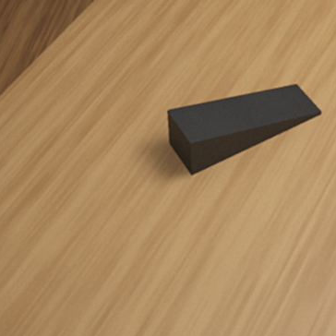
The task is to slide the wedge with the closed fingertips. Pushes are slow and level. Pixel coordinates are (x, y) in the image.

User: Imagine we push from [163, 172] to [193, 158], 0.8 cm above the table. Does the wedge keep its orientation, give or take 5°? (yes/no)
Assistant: yes
